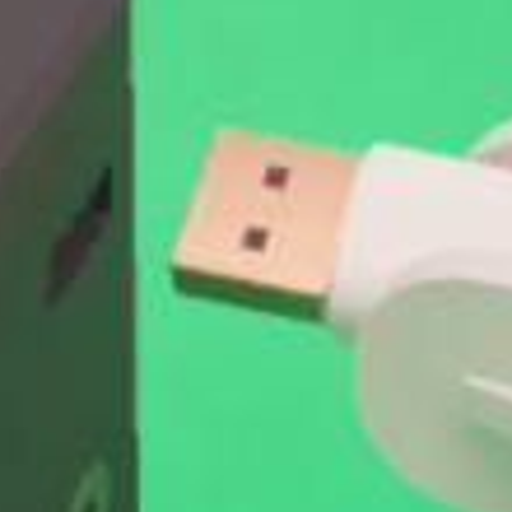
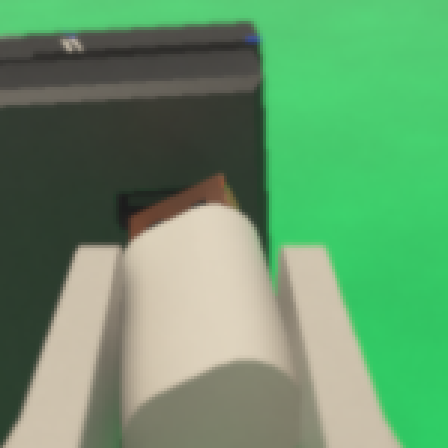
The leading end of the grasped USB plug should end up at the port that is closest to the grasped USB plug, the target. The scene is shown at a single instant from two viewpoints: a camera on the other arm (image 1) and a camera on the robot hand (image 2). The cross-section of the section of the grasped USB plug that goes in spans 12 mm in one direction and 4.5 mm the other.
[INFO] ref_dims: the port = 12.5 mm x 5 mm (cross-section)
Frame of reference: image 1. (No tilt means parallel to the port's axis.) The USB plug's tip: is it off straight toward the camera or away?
Toward, by 2.1°.
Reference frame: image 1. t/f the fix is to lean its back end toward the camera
true
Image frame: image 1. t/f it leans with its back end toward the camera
false
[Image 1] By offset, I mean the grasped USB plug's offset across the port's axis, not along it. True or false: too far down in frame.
False
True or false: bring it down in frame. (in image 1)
True
